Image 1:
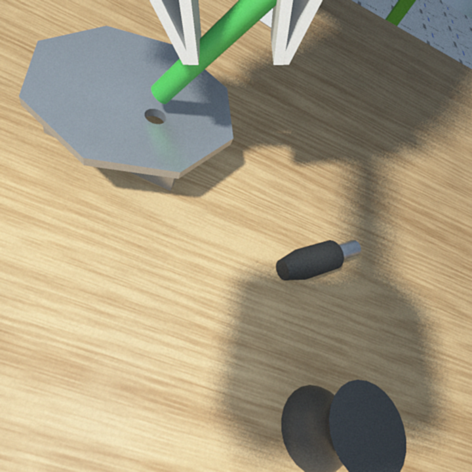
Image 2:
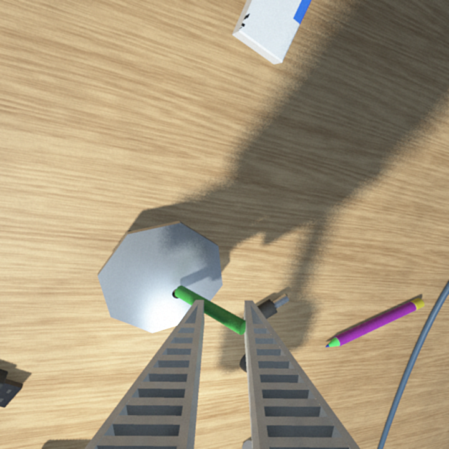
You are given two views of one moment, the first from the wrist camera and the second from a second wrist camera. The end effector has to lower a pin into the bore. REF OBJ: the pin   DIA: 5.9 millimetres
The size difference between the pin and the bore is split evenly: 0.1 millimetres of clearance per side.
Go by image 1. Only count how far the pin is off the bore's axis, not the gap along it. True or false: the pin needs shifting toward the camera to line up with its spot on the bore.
True

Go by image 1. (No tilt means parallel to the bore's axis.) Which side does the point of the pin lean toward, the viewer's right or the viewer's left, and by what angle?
The viewer's left, 30°

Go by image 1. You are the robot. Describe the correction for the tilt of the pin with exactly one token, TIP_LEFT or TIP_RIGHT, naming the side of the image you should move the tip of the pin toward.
TIP_RIGHT
